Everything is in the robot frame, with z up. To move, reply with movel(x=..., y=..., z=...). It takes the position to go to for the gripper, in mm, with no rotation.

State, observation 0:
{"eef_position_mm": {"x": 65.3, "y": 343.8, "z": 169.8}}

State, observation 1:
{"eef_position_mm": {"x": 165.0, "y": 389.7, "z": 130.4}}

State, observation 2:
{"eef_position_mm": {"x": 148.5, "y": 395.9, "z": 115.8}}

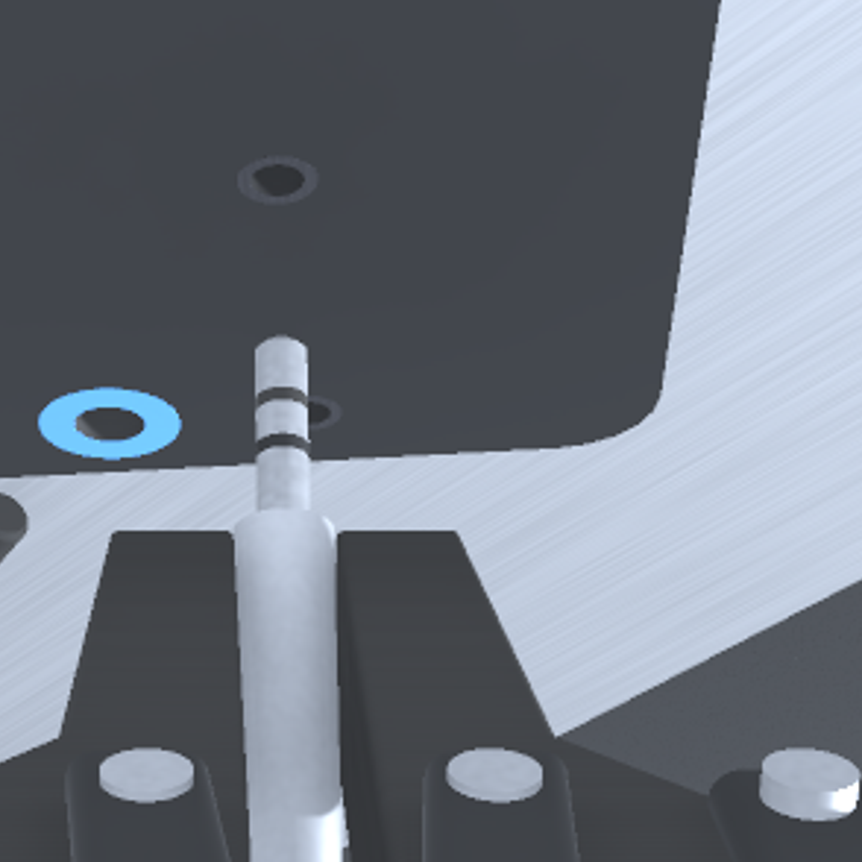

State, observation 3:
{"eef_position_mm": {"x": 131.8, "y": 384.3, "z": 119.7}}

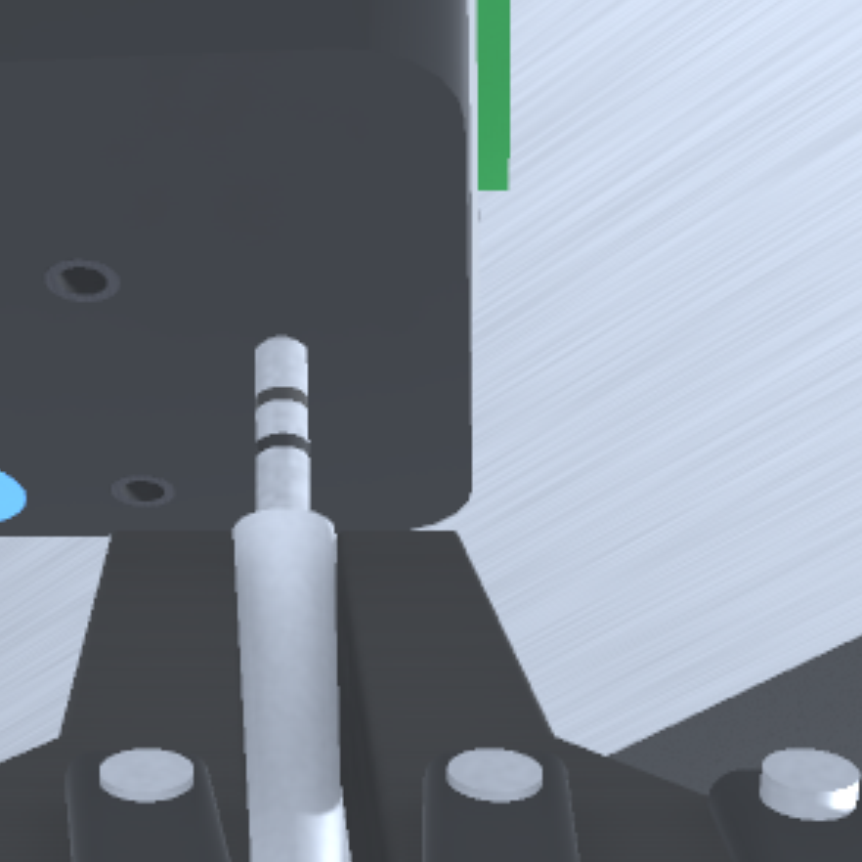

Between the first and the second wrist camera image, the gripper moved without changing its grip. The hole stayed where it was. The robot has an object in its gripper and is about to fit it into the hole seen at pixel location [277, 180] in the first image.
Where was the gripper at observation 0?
{"x": 65.3, "y": 343.8, "z": 169.8}
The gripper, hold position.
movel(x=131.8, y=384.3, z=119.7)
